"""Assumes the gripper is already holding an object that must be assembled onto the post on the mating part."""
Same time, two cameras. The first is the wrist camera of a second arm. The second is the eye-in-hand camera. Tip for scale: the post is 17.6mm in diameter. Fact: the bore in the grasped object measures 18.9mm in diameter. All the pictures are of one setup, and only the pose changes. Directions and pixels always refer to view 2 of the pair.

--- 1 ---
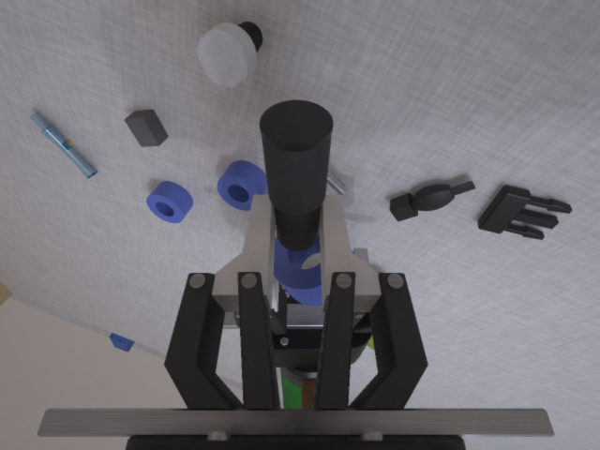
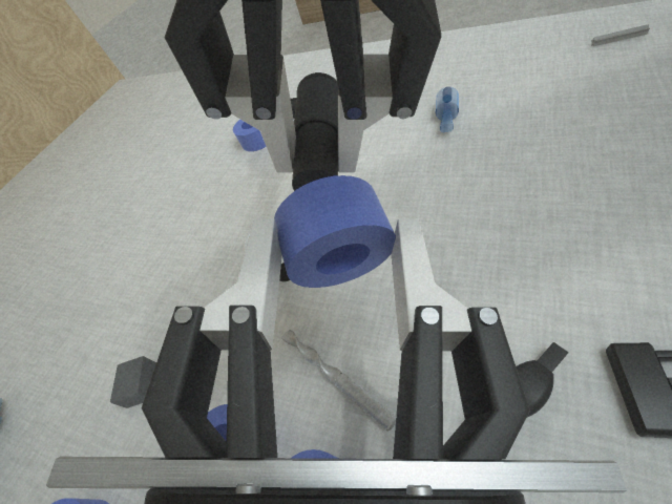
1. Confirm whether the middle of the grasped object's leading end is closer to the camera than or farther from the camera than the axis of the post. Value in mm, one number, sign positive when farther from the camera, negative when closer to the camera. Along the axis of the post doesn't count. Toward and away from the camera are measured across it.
-0.6
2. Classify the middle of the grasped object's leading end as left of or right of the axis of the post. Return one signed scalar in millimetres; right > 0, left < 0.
4.3
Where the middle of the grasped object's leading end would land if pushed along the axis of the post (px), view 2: [326, 185]
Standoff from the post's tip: 12.9 mm

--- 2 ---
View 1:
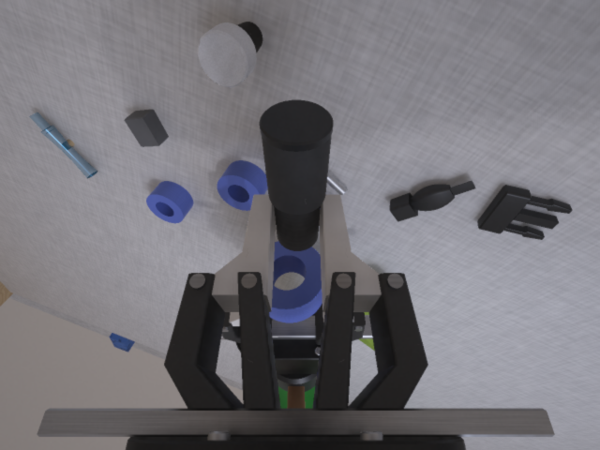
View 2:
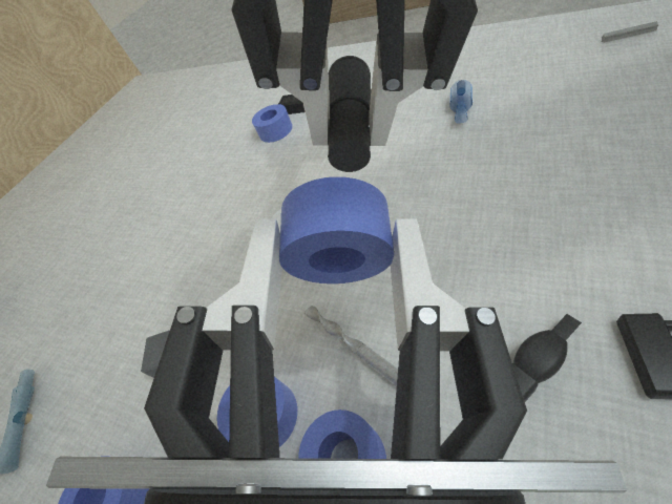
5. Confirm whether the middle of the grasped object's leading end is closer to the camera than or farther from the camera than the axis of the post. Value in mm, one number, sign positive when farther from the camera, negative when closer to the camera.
-2.5
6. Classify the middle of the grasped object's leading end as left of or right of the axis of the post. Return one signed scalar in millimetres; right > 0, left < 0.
-5.2
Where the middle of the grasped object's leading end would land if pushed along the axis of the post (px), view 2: [336, 152]
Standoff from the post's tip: 29.9 mm

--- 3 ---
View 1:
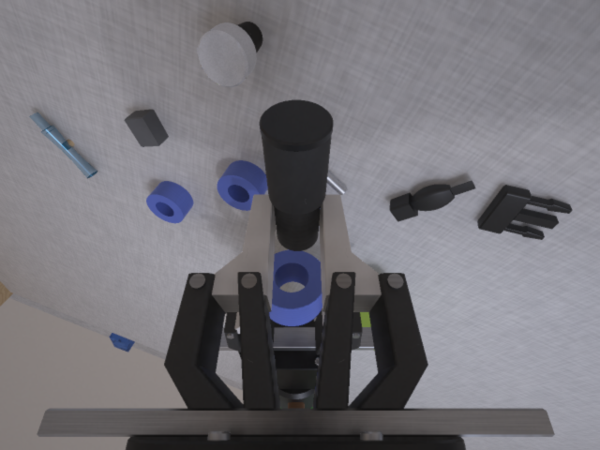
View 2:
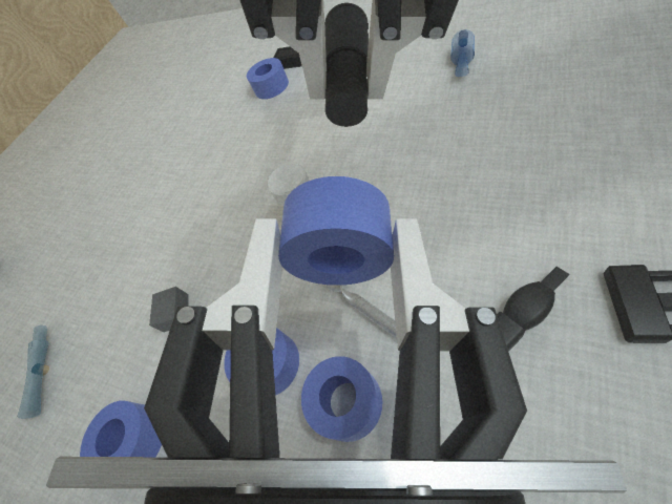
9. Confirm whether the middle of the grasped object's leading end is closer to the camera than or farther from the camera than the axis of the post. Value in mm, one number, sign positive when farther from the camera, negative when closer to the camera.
3.2
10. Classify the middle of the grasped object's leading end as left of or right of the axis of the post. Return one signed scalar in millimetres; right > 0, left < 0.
-3.5
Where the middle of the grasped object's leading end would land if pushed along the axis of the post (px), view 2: [337, 116]
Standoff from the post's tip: 46.3 mm

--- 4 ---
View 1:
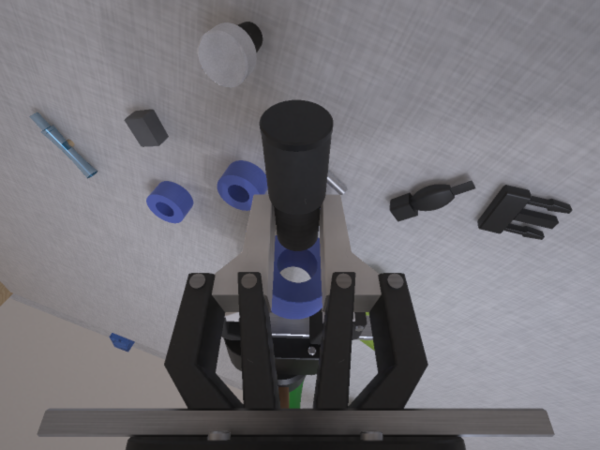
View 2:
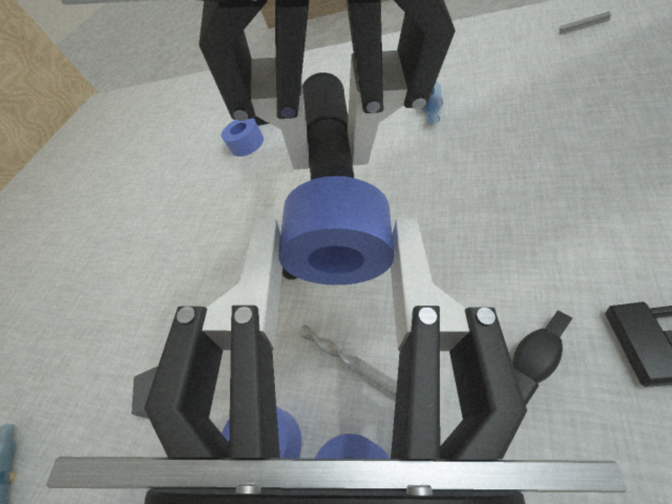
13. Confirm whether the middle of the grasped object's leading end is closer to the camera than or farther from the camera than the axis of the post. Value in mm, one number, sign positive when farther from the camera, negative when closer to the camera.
-3.9
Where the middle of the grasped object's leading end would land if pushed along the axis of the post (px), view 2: [332, 172]
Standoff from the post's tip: 19.2 mm
